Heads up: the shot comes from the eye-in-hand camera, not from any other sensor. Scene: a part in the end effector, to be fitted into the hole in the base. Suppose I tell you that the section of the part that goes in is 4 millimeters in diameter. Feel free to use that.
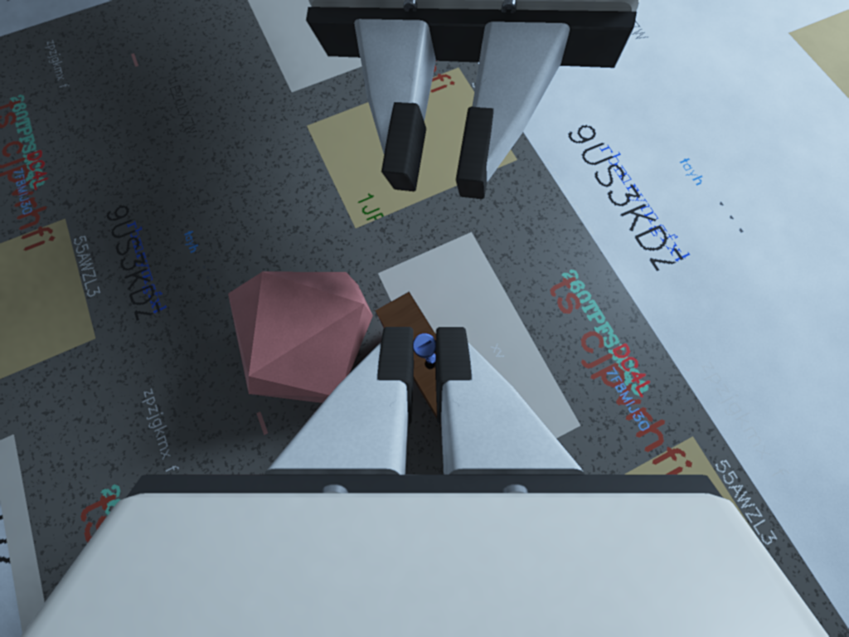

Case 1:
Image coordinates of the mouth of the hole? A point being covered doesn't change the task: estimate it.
[430, 363]
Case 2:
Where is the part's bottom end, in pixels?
[430, 358]
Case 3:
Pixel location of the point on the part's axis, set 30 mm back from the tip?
[424, 345]
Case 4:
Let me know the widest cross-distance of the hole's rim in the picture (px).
11 px
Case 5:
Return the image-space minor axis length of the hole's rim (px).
11 px
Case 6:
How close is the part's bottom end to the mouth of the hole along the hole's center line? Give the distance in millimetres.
Unclear when looking along the axis: about 4 to 21 mm. A look from the side would settle it.
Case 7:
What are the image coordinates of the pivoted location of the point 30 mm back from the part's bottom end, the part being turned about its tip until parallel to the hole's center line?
[432, 344]
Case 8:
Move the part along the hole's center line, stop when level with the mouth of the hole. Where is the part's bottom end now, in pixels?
[430, 364]
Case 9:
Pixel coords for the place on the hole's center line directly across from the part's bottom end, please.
[430, 357]
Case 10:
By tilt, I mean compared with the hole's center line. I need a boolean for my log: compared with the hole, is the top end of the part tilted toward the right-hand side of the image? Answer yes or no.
no
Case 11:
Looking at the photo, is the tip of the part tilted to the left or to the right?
To the right.
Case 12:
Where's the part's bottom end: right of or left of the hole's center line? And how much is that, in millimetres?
Right, 0.1 mm
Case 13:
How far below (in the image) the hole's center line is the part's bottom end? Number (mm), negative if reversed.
0.2
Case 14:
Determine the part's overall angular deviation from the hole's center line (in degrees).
5 degrees
